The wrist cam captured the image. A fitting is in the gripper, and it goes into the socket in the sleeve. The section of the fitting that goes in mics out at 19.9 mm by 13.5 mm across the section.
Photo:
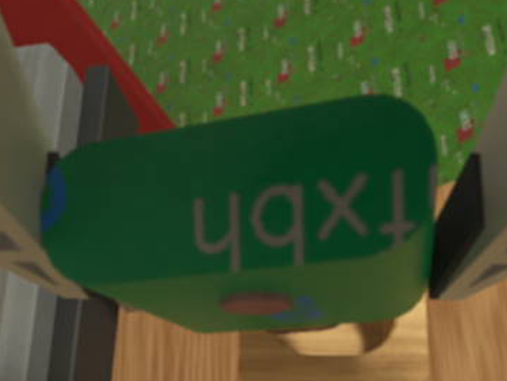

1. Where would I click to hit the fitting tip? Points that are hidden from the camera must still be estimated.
[305, 296]
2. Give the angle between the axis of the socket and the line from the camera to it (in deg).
26
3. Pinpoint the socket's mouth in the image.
[332, 310]
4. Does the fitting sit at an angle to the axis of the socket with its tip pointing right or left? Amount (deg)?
12 deg right
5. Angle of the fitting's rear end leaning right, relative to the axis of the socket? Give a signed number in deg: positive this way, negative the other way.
-12
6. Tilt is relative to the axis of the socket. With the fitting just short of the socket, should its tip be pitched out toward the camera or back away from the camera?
Out toward the camera
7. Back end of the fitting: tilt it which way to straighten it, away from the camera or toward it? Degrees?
Away from the camera, 17°
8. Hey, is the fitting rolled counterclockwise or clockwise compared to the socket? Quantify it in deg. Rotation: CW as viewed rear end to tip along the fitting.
0 deg
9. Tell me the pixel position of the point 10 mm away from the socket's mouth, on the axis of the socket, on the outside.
[339, 283]
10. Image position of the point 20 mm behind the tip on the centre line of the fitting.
[277, 264]
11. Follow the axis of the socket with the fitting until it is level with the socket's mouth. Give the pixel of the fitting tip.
[303, 309]
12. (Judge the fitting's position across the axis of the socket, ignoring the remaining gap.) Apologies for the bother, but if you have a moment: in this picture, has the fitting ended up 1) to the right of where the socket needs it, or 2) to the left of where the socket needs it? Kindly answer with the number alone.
2
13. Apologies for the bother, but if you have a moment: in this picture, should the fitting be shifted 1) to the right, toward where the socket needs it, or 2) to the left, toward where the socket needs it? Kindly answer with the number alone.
1
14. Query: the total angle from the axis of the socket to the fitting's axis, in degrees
20
